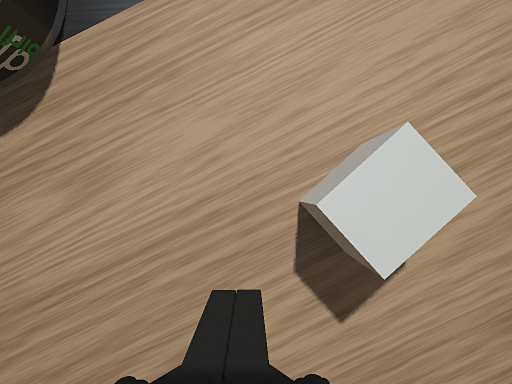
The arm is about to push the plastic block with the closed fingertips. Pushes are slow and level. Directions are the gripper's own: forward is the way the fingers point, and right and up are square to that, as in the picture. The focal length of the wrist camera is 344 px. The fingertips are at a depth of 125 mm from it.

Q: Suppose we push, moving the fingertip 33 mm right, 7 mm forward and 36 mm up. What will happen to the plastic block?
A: It slides, and turns clockwise by about 20° (seen from above).

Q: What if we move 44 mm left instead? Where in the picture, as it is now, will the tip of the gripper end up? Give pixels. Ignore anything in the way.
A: [116, 312]

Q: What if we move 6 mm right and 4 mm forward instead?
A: [253, 304]
